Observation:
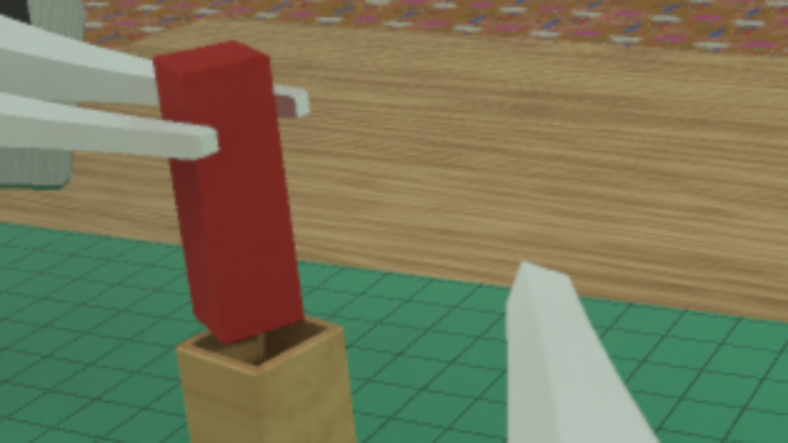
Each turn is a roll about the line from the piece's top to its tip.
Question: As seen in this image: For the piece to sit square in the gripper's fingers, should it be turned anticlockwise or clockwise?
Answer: Anticlockwise
